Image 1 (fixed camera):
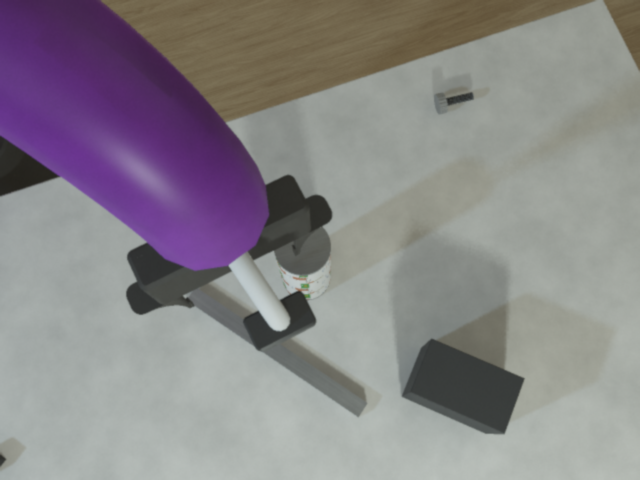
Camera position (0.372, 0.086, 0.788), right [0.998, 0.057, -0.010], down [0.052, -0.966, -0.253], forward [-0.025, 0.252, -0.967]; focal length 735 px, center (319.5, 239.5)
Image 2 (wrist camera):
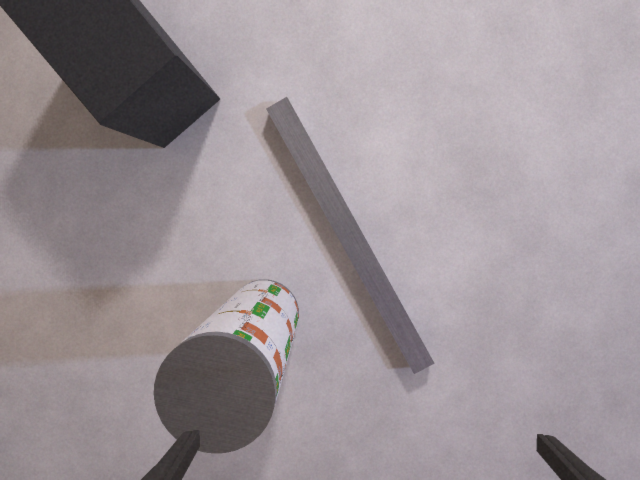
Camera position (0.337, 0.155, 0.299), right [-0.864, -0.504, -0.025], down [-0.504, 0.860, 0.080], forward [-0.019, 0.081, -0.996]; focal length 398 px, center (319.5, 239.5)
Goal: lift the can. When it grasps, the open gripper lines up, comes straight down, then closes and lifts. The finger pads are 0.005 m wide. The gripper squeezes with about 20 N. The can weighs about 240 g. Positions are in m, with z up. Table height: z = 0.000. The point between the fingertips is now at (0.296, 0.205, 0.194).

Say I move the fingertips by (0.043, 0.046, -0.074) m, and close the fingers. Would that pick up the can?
Yes.

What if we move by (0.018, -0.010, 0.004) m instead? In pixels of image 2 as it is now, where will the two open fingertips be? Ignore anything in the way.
(154, 382) and (504, 385)

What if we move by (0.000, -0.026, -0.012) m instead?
(254, 343) and (563, 345)

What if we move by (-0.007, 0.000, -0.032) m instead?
(247, 396) and (506, 398)
